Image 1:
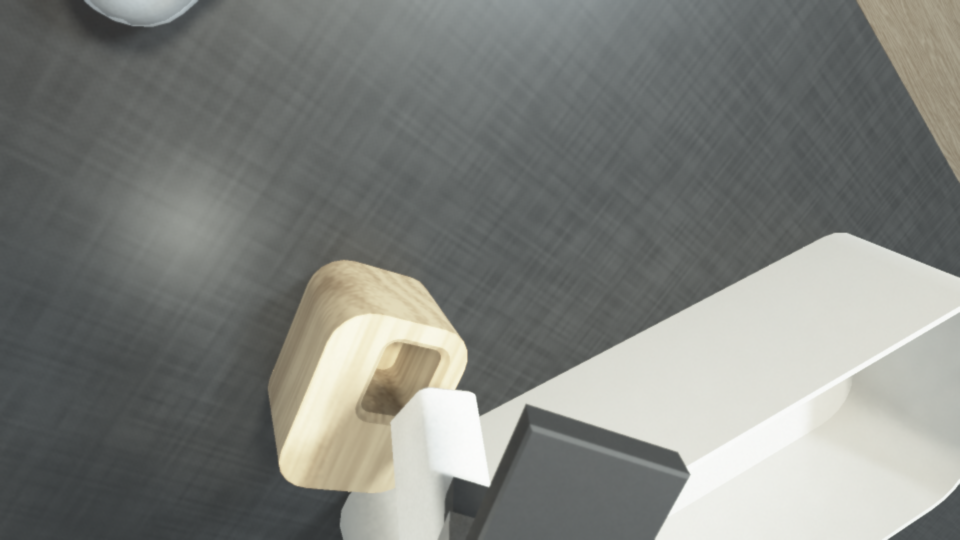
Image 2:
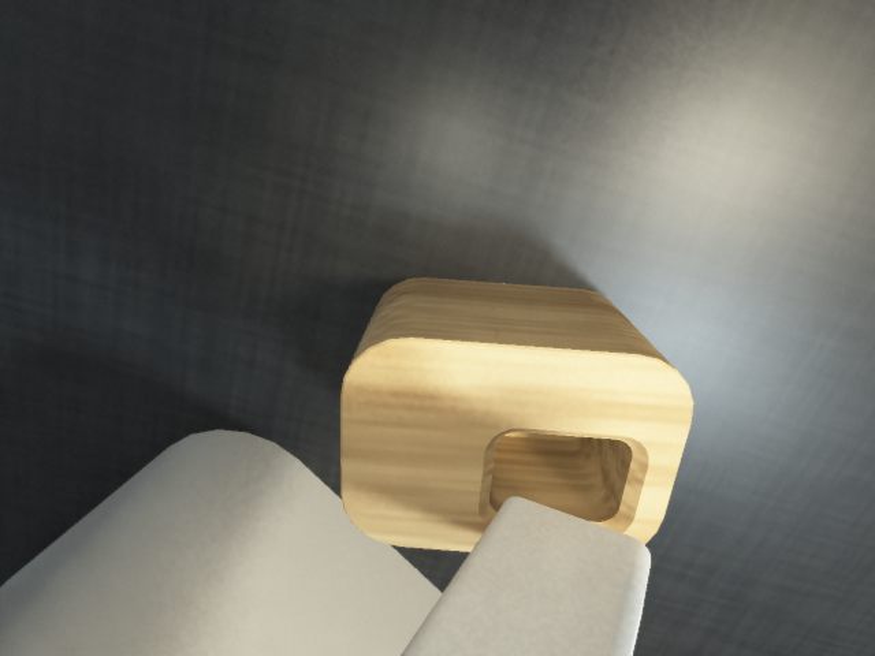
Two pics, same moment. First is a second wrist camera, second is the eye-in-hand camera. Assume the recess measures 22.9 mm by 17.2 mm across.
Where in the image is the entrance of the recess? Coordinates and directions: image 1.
[403, 384]
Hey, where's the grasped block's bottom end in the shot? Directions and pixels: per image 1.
[431, 407]
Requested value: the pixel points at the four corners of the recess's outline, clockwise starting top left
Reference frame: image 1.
[391, 343], [447, 355], [414, 423], [358, 414]
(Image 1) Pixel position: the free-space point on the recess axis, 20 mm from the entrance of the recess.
[425, 430]
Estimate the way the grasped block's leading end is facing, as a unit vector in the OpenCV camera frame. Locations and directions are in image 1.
[-0.16, -0.78, 0.60]
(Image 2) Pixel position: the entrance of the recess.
[561, 486]
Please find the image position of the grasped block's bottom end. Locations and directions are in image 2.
[570, 555]
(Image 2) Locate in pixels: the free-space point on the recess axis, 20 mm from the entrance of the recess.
[592, 587]
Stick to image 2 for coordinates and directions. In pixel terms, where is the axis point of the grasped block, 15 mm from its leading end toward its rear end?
[536, 634]
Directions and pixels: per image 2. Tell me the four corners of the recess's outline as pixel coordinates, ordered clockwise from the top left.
[499, 437], [640, 447], [619, 531], [488, 521]
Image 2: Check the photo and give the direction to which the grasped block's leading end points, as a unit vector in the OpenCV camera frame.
[0.51, -0.31, 0.80]
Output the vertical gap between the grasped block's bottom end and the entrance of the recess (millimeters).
9 mm
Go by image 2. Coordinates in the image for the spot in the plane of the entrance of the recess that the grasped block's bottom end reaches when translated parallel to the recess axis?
[558, 512]
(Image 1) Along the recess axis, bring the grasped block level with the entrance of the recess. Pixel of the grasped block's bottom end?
[421, 387]
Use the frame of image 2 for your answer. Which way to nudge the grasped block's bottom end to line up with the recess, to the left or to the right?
right
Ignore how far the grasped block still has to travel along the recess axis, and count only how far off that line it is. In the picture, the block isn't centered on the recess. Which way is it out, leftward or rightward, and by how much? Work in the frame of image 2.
Leftward, 2 mm
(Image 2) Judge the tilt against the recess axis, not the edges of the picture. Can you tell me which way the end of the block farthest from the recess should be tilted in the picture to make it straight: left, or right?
Right
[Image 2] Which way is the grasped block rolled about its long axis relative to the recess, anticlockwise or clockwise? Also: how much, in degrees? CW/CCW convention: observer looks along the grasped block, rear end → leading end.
anticlockwise, 5 degrees
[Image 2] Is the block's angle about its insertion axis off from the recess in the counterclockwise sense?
Yes.
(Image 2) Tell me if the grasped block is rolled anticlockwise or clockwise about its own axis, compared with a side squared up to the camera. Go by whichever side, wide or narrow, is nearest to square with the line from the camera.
anticlockwise
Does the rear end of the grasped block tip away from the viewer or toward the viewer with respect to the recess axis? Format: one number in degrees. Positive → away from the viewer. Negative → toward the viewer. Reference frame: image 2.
-10
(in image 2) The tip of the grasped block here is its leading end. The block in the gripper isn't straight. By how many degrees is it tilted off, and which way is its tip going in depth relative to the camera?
10°, tip away from the camera
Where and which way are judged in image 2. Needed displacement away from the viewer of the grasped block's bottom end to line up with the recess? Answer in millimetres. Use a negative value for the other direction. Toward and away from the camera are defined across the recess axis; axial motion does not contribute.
-5
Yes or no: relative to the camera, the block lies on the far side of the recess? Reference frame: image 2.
Yes
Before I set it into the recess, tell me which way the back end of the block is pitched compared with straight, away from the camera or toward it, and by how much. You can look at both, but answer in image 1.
Away from the camera by 22°
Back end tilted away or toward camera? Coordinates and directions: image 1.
away
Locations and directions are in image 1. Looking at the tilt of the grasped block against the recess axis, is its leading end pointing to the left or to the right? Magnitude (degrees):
right, 19 degrees
